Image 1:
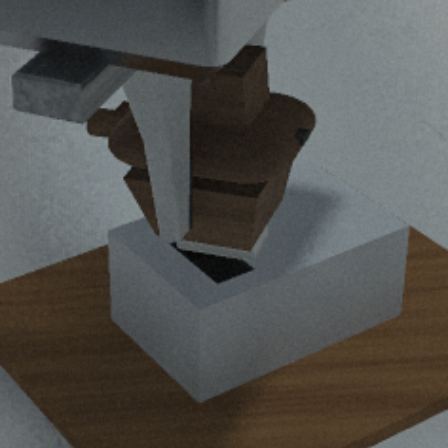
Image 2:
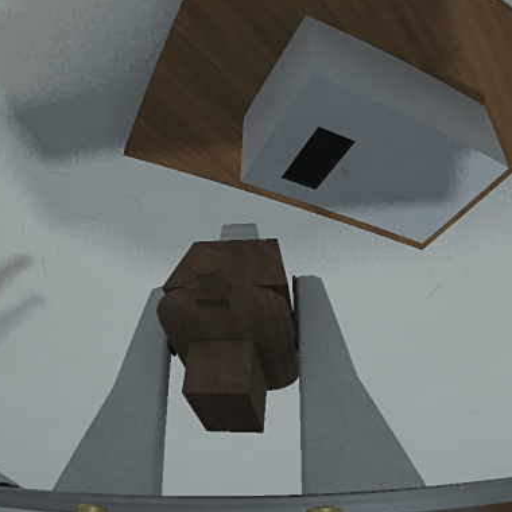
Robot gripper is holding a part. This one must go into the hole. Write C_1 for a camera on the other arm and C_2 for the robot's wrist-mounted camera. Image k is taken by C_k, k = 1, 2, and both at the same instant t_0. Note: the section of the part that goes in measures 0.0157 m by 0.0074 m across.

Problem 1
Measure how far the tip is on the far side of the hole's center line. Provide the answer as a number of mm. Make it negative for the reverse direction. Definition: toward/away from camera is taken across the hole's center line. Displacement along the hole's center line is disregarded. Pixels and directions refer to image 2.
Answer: 10.9

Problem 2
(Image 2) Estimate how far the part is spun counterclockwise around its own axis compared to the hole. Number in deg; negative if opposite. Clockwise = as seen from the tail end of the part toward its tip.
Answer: 33

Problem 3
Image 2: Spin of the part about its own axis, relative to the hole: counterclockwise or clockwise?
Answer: Counterclockwise

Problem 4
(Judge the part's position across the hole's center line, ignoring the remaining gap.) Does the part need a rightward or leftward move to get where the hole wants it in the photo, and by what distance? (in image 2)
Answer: Rightward, 16.4 mm

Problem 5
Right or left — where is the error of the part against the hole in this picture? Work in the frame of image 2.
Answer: Left

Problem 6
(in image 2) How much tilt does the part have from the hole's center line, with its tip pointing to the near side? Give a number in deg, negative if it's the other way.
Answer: -4

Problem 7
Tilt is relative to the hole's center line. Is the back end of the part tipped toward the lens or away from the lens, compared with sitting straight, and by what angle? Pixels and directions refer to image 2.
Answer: Toward the lens, 4°

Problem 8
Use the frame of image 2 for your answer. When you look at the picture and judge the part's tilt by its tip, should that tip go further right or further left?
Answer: The tip should go further left.

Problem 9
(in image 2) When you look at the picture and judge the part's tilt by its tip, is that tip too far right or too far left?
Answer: The tip is too far right.
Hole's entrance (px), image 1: [211, 256]
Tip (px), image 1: [222, 244]
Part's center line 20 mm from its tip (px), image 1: [213, 154]
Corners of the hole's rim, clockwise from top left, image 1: [172, 244], [205, 232], [251, 268], [218, 282]
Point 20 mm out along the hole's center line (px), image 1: [212, 173]
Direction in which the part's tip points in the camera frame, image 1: [0.12, 0.83, 0.55]
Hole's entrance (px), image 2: [317, 159]
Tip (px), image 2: [245, 246]
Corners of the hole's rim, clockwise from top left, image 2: [319, 128], [352, 142], [315, 187], [283, 177]
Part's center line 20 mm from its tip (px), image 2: [236, 322]
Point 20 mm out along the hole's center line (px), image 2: [322, 228]
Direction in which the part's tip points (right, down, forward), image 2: [0.06, -0.83, 0.55]
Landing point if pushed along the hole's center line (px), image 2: [247, 193]
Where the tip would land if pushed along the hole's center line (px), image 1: [221, 312]

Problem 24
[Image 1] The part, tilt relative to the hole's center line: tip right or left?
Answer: Right

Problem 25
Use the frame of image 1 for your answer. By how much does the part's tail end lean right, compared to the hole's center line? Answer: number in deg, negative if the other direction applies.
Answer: -5
